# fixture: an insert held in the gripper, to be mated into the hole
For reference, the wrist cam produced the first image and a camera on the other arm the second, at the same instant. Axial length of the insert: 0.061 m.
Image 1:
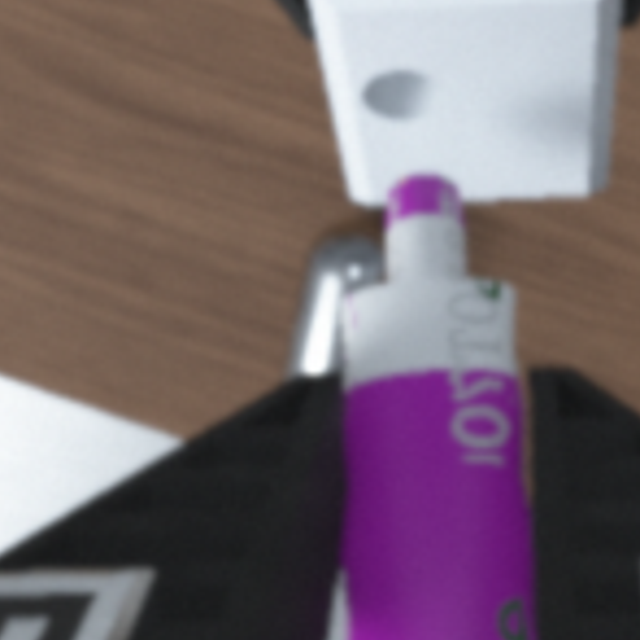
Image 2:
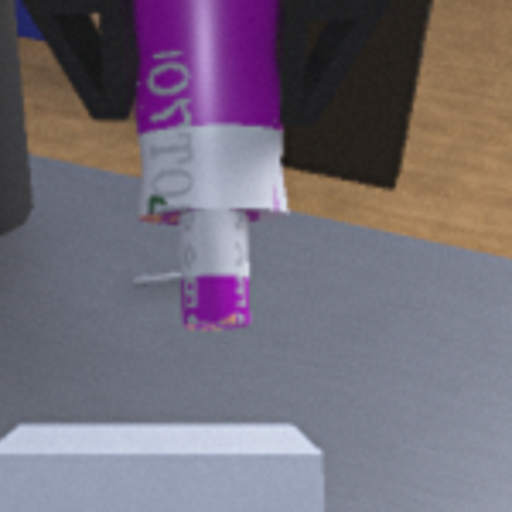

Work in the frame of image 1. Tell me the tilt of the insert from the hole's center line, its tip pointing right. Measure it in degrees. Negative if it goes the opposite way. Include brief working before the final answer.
Tip at (423, 192)
30 mm back along its center line: (436, 508)
If it were straight, that would be at (424, 508)
The difference has a component of 12.5 px right
At about 12.59 px/mm, that's 12.5 / 12.59 = 1.0 mm
Its tail end leans asin(1.0 / 30) = 2° that way, so its tip points left
=> -2

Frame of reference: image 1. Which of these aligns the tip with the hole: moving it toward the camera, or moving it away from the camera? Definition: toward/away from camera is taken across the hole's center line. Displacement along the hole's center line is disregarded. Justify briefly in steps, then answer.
Image 1: tip at (423, 192), hole at (402, 96)
Image 2: tip at (216, 326), hole at (235, 427)
Let g be the gap along the axis, d the offset away from image 1's camera, and s the offset to the right in image 1
s ≈ 2.1 mm
In image 1 it looks 9.0 mm out along the axis: 0.79 g + 0.62 d - 0.01 s = 9.0
In image 2 it looks 10.3 mm out along the axis: 1.0 g - 0.02 d = 10.3
Solving: g = 10.3 mm, d = 1.4 mm
=> toward

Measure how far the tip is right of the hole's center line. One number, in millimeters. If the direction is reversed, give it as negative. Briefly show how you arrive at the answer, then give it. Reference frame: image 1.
Tip at (423, 192), hole at (402, 96)
Gap along the axis ≈ 10.3 mm
Pushed straight in, it lands at (423, 104)
Its miss has a component of 21.0 px right
Scale that way ≈ 10.2 px/mm
Offset = 21.0 / 10.2 = 2.1 mm
=> 2.1
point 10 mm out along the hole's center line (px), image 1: (401, 181)
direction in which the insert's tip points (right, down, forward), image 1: [-0.08, -0.79, 0.60]
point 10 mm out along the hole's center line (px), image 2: (235, 327)
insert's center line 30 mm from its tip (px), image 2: (207, 39)
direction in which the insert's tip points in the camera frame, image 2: [0.03, 1.00, -0.07]
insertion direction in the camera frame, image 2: [0.00, 1.00, -0.07]
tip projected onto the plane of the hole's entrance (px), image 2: (216, 428)
